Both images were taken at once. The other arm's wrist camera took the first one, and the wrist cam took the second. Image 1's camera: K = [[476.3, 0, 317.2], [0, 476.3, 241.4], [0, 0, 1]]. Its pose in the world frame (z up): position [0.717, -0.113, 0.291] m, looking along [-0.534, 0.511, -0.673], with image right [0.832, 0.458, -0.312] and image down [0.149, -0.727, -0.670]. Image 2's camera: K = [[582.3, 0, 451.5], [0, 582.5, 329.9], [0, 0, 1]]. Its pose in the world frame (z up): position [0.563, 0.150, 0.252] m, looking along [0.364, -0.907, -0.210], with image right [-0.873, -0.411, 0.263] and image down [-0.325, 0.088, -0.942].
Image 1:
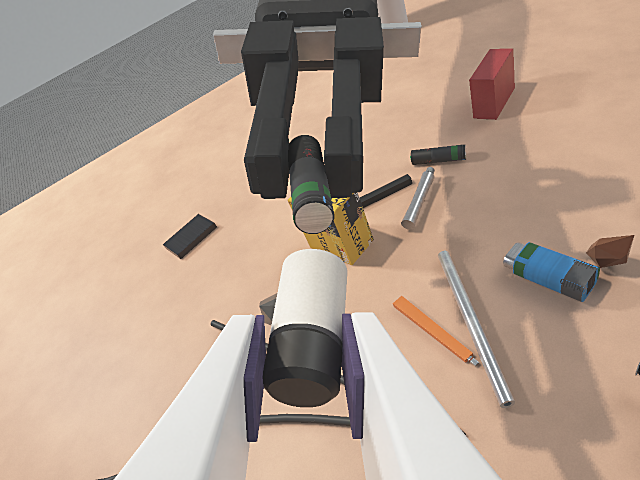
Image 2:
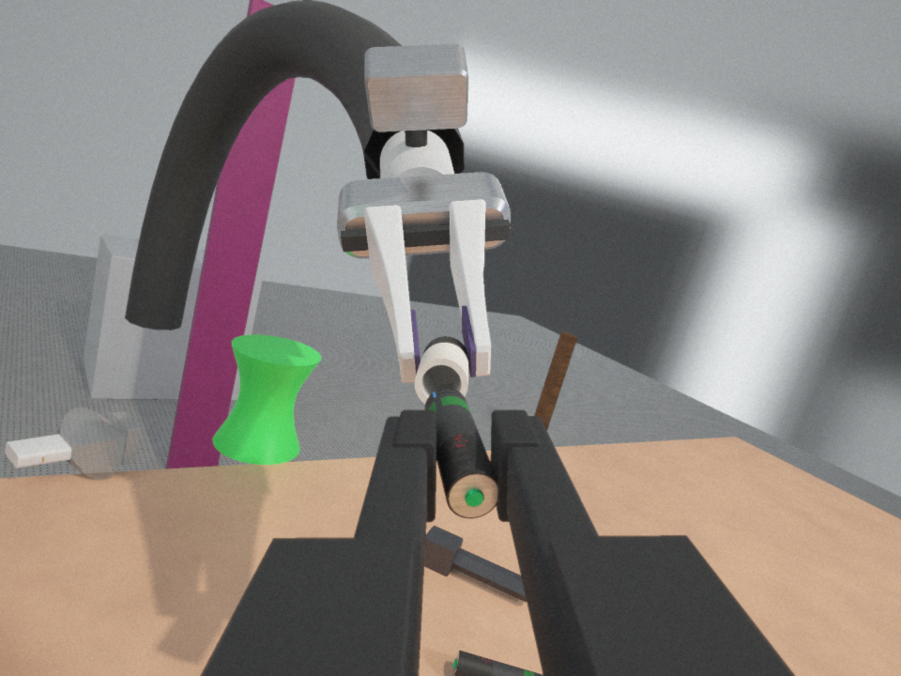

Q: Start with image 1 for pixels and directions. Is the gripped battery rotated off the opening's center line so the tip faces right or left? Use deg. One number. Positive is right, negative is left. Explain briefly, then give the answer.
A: Tip at (313, 218)
50 mm back along its center line: (304, 149)
If it were straight, that would be at (325, 134)
The difference has a component of 19.7 px left
At about 2.38 px/mm, that's 19.7 / 2.38 = 8.3 mm
Its tail end leans asin(8.3 / 50) = 10° that way, so its tip points right
Final answer: +10
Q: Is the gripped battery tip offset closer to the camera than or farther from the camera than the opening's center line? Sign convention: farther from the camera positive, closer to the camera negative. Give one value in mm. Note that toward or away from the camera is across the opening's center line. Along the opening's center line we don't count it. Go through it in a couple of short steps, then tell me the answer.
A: Image 1: tip at (313, 218), opening at (314, 270)
Image 2: tip at (445, 406), opening at (441, 384)
Let g be the gap along the axis, d the offset away from image 1's camera, and s the offset to the right in image 1
s ≈ -2.5 mm
In image 1 it looks 17.8 mm out along the axis: 0.78 g - 0.63 d - 0.01 s = 17.8
In image 2 it looks 7.2 mm out along the axis: 0.3 g + 0.91 d + 0.29 s = 7.2
Solving: g = 23.6 mm, d = 0.9 mm
Final answer: +0.9
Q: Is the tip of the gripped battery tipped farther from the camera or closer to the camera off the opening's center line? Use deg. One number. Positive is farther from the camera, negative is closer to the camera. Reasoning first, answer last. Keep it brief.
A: Tip at (313, 218)
50 mm back along its center line: (304, 149)
If it were straight, that would be at (325, 134)
The difference has a component of 16.2 px farther from the camera
At about 1.98 px/mm, that's 16.2 / 1.98 = 8.2 mm
Its tail end leans asin(8.2 / 50) = 9° that way, so its tip points closer to the camera
Final answer: -9
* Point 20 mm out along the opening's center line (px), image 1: (320, 225)
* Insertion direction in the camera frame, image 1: [-0.09, 0.73, -0.68]
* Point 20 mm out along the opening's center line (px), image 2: (438, 401)
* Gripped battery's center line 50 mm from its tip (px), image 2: (474, 496)
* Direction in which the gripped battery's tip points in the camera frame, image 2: [-0.16, -0.34, 0.93]
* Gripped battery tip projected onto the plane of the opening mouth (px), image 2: (448, 385)
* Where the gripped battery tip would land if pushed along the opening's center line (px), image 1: (306, 271)
